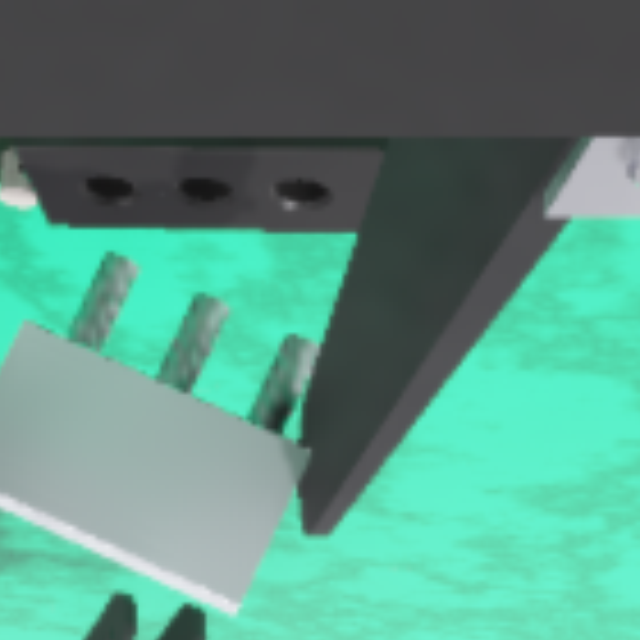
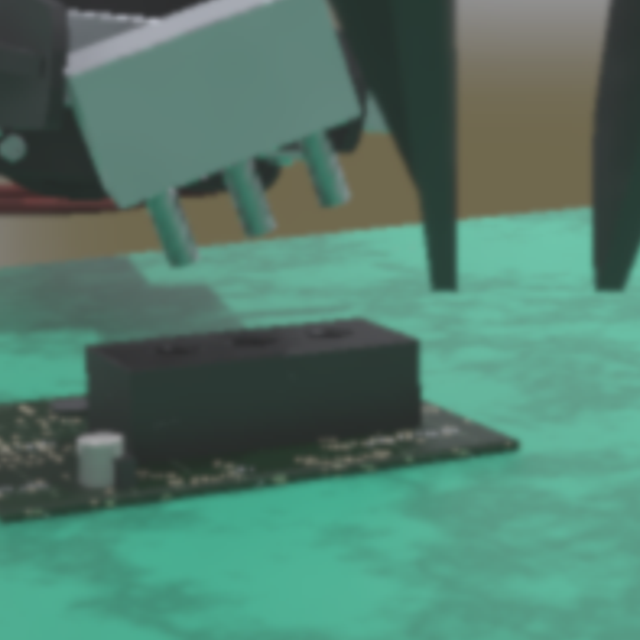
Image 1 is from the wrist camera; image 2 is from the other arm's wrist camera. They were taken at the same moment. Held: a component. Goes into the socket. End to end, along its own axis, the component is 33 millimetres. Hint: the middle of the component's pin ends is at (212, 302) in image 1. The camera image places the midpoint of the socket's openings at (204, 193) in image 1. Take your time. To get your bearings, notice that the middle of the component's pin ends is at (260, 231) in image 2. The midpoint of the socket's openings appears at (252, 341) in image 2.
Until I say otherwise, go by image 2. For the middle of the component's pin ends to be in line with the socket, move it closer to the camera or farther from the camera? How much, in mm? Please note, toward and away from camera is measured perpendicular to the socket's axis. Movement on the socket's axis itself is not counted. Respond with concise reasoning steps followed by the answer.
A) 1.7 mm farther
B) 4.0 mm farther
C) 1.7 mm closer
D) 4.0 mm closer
Image 2: leading end at (260, 231), socket at (252, 341)
Image 1: leading end at (212, 302), socket at (204, 193)
Let g be the gap along the axis, d the offset away from image 2's camera, and s the offset to the right in image 2
s ≈ 1.7 mm
In image 2 it looks 16.1 mm out along the axis: 0.98 g + 0.19 d = 16.1
In image 1 it looks 12.3 mm out along the axis: 0.89 g - 0.45 d + 0.1 s = 12.3
Solving: g = 15.7 mm, d = 4.0 mm
Final answer: D
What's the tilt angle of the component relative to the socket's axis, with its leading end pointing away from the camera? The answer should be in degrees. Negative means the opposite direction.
+11
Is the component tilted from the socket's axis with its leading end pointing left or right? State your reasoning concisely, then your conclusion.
Leading end at (260, 231)
30 mm back along its center line: (191, 39)
If it were straight, that would be at (253, 23)
The difference has a component of 61.6 px left
At about 7.07 px/mm, that's 61.6 / 7.07 = 8.7 mm
Its rear end leans asin(8.7 / 30) = 17° that way, so its leading end points right
Final answer: right
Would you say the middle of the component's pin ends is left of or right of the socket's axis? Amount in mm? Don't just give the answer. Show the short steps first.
Leading end at (260, 231), socket at (252, 341)
Gap along the axis ≈ 15.7 mm
Pushed straight in, it lands at (264, 335)
Its miss has a component of 11.3 px right
Scale that way ≈ 6.78 px/mm
Offset = 11.3 / 6.78 = 1.7 mm
Final answer: 1.7 mm right
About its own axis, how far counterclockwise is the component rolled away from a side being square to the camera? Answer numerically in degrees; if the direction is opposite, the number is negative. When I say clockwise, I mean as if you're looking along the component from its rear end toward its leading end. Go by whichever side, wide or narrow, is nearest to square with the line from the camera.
+8
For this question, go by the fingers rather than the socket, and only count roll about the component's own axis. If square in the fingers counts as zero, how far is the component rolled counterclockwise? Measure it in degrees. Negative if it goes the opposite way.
+3
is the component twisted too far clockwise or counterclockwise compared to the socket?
clockwise
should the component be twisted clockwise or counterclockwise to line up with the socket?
counterclockwise
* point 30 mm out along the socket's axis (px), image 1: (178, 422)
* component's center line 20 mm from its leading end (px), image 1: (141, 451)
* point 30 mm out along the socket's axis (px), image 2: (245, 136)
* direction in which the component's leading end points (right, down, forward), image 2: [0.28, 0.86, 0.43]
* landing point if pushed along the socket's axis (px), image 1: (225, 182)
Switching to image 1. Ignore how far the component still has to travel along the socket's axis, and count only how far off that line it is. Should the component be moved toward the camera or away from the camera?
away from the camera
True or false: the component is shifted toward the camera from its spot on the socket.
True
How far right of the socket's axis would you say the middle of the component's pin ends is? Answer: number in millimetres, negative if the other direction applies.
+2.5
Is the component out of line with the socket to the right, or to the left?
right
